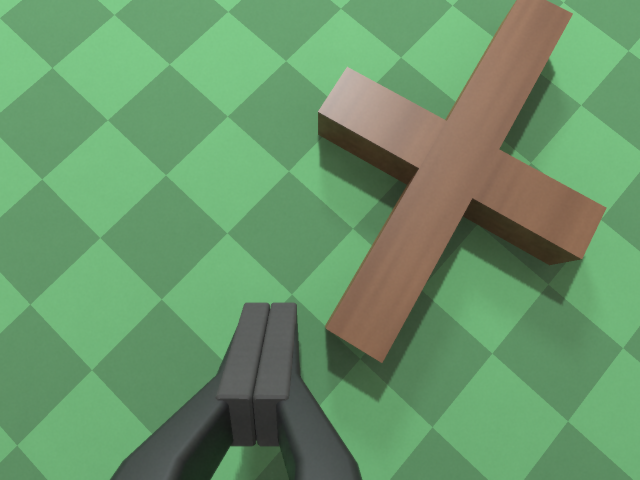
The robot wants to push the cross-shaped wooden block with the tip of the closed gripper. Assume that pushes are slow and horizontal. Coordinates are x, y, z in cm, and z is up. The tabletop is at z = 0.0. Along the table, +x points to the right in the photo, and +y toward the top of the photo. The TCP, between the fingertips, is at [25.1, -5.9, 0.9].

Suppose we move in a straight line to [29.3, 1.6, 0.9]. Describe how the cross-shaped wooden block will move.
It slides, and turns clockwise by about 35° (seen from above).

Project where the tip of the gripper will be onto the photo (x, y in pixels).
[415, 69]

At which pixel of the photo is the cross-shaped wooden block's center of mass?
[450, 168]

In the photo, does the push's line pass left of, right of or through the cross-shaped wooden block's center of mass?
Left of it
